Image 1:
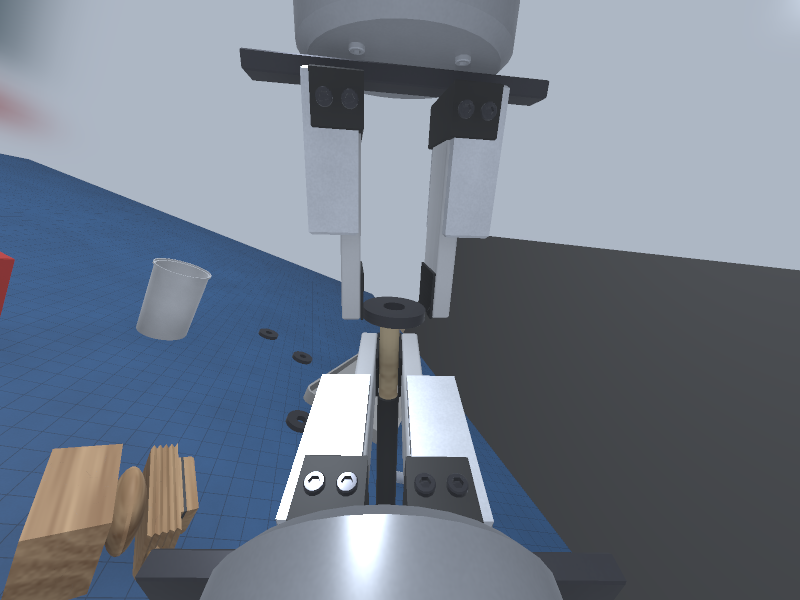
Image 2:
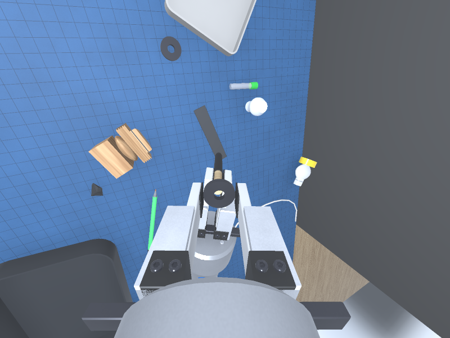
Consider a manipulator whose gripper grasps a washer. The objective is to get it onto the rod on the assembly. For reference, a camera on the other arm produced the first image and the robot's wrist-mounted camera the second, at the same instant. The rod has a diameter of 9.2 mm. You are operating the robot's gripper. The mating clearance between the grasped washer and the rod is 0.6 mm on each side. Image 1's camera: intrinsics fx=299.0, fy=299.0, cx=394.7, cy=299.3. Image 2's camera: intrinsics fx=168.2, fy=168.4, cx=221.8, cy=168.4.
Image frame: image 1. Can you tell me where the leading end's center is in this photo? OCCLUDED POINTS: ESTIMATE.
(393, 316)
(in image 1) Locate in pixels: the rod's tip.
(389, 319)
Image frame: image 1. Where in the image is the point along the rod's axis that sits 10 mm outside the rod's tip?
(390, 298)
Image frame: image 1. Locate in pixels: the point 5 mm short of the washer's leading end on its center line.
(394, 306)
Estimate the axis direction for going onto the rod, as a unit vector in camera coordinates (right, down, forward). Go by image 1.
[-0.03, 0.97, 0.23]
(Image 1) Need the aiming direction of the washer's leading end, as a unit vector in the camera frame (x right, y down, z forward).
[-0.09, 0.95, 0.31]
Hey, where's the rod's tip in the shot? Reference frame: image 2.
(217, 190)
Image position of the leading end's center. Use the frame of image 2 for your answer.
(219, 192)
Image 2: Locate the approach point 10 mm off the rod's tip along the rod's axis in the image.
(217, 196)
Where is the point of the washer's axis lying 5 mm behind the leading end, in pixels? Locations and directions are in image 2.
(219, 195)
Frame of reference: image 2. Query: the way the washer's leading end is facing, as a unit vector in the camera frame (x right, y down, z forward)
[-0.06, -0.45, 0.89]
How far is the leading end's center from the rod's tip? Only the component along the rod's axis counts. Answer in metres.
0.0016 m
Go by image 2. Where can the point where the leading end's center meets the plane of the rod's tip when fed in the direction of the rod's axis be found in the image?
(219, 191)
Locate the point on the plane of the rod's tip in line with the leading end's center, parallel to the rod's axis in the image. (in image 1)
(393, 320)
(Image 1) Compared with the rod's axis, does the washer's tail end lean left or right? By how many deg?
3° right
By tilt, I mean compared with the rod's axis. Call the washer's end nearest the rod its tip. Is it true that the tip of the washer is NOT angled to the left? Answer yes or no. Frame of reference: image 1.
no
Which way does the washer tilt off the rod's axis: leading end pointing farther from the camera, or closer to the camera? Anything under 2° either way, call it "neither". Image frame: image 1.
farther
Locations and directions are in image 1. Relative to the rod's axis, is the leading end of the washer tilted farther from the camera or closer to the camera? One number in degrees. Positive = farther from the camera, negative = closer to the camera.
5
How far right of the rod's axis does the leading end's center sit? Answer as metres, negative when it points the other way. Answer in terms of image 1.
0.0016
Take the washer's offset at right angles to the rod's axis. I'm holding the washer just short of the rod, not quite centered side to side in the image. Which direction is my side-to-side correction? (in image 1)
Leftward.
